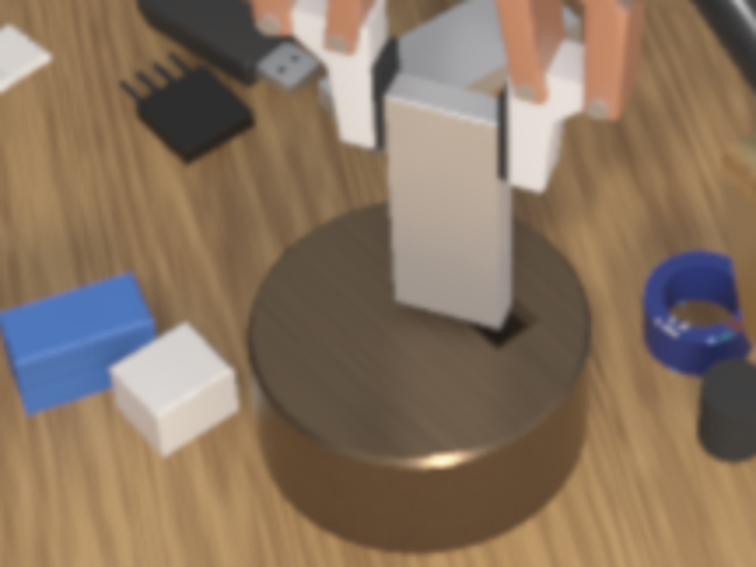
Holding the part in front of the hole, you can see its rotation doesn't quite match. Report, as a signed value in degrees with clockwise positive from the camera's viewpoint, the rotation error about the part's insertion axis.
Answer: -30 degrees
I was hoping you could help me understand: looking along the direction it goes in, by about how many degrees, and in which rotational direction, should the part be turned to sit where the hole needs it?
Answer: 30° clockwise
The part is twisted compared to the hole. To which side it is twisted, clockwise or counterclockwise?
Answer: Counterclockwise
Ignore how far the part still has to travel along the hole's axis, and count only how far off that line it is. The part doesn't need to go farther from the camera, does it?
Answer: Yes, it does.
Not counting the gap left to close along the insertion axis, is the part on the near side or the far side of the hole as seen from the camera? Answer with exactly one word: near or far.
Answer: near
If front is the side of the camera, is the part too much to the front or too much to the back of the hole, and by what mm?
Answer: Too much to the front, 3.8 mm.
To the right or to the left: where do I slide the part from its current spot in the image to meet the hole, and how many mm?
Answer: To the right, 4.9 mm
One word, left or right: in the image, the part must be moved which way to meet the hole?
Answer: right
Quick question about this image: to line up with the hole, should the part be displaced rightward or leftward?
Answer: It should be displaced rightward.
